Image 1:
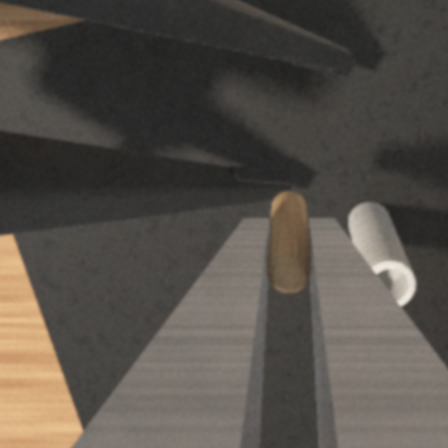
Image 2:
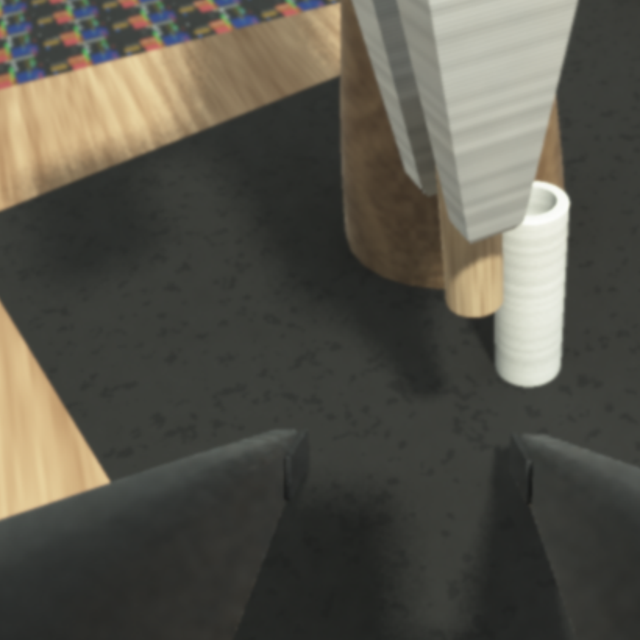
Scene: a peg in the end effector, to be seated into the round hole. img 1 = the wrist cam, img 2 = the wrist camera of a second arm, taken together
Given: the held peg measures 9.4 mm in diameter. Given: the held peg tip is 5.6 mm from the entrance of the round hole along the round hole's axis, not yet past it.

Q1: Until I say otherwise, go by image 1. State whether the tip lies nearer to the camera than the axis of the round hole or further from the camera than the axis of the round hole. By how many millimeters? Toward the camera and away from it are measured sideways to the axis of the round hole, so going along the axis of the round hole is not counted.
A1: 32.7 mm nearer
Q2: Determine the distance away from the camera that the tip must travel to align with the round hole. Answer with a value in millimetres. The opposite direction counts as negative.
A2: 32.7
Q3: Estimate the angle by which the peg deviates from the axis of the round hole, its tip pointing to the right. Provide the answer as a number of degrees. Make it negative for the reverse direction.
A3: 0
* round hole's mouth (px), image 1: (390, 285)
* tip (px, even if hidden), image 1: (289, 205)
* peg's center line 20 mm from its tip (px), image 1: (289, 237)
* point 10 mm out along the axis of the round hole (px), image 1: (396, 304)
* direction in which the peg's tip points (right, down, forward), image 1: [0.00, -0.22, 0.98]
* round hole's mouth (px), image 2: (530, 200)
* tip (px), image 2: (475, 304)
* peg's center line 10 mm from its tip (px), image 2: (472, 255)
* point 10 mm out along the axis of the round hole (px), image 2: (530, 156)
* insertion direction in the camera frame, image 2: [0.09, 0.71, 0.69]
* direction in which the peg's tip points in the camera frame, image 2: [0.09, 0.71, 0.69]
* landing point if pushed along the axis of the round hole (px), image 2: (476, 330)
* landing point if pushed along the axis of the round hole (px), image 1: (289, 197)
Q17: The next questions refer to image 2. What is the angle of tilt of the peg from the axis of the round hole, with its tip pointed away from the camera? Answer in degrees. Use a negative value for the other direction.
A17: 0
